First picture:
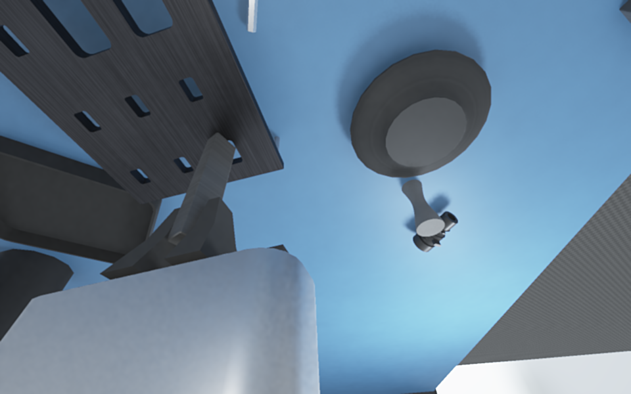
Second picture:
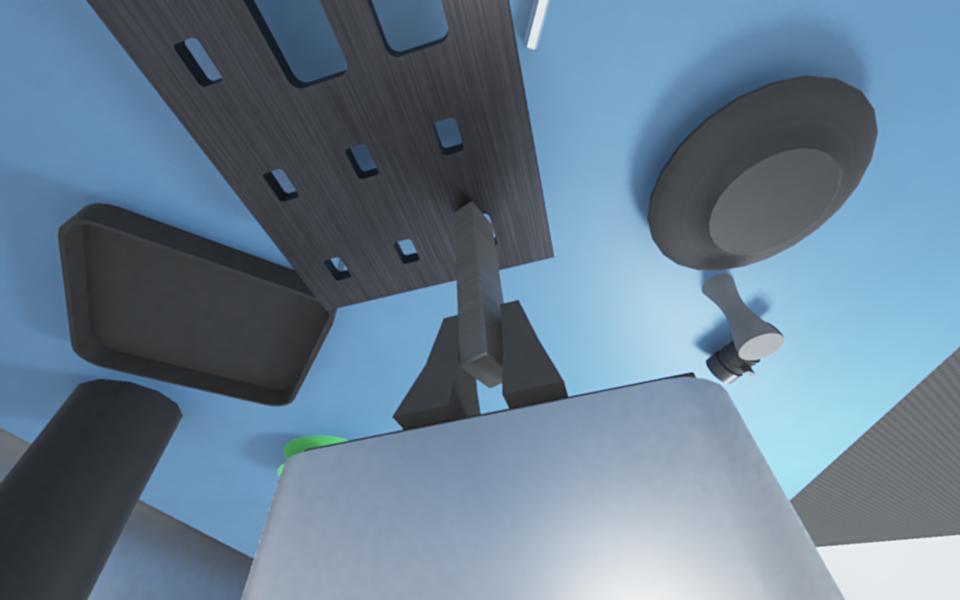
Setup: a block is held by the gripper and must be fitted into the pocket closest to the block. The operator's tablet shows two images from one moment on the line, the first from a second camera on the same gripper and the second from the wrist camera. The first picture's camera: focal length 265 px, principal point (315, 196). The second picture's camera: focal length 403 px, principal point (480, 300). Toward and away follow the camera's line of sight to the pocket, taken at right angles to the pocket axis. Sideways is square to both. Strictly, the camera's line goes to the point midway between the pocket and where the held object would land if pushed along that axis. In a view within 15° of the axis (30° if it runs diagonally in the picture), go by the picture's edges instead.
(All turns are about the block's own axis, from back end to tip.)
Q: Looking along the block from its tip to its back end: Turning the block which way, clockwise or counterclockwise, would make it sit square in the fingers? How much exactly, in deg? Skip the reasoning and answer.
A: counterclockwise, 19°
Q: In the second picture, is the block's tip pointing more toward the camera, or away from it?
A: away
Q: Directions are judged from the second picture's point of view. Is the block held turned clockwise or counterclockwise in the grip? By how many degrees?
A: counterclockwise, 19°
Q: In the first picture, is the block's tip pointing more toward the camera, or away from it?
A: away
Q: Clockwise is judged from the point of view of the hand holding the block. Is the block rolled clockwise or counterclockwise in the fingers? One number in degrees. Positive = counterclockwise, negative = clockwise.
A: 19
